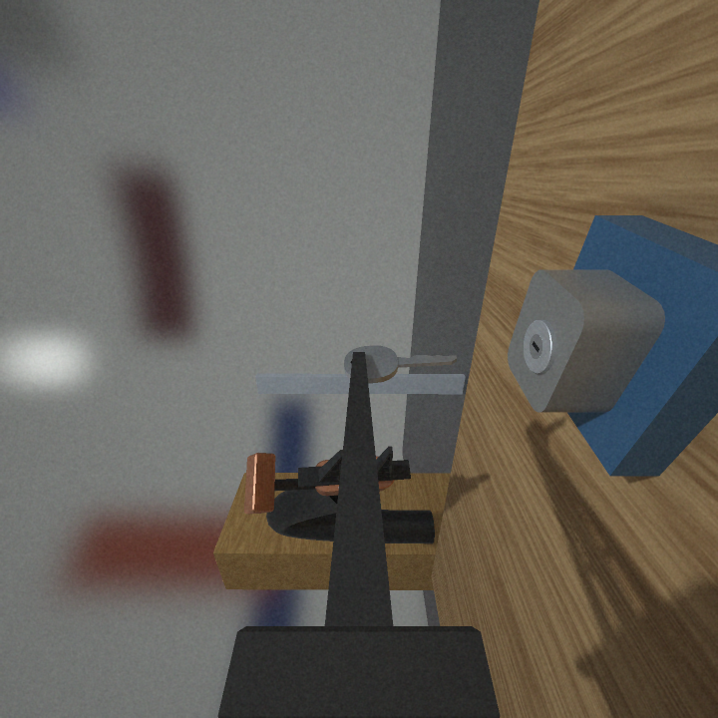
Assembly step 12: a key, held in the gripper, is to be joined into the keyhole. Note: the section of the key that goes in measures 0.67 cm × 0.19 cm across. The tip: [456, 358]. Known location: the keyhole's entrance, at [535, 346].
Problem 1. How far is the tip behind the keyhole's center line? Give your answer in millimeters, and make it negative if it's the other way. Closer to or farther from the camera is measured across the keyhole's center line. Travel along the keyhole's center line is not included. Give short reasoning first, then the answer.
Tip at [456, 358], keyhole at [535, 346]
Gap along the axis ≈ 42.8 mm
Pushed straight in, it lands at [545, 358]
Its miss has a component of 9.7 px toward the viewer
Scale that way ≈ 1.09 px/mm
Offset = 9.7 / 1.09 = 8.9 mm
=> -8.9

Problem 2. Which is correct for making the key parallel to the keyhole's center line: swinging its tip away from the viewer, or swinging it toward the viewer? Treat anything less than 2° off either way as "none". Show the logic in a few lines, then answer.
If it were straight, the key would be seen about 74° from end-on
It's seen about 77° from end-on
Its rear end leans 77 - 74 = 3° away from the viewer, so its tip points toward the viewer
=> away

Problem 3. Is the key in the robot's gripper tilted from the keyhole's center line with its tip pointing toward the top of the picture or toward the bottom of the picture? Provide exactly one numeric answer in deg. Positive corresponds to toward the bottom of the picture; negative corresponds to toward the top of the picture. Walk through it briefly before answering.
Tip at [456, 358]
50 mm back along its center line: [352, 364]
If it were straight, that would be at [352, 358]
The difference has a component of 6.3 px toward the bottom of the picture
At about 2.06 px/mm, that's 6.3 / 2.06 = 3.1 mm
Its rear end leans asin(3.1 / 50) = 4° that way, so its tip points toward the top of the picture
=> -4

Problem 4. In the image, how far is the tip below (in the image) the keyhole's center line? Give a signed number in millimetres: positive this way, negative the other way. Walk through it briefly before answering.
Tip at [456, 358], keyhole at [535, 346]
Gap along the axis ≈ 42.8 mm
Pushed straight in, it lands at [545, 358]
Its miss has a component of 12.0 px toward the bottom of the picture
Scale that way ≈ 2.03 px/mm
Offset = 12.0 / 2.03 = 5.9 mm
=> 5.9
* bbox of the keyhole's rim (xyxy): [532, 340, 539, 352]
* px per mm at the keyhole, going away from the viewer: 1.0
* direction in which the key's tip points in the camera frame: [1.00, -0.06, -0.05]
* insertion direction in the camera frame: [1.00, 0.00, 0.00]
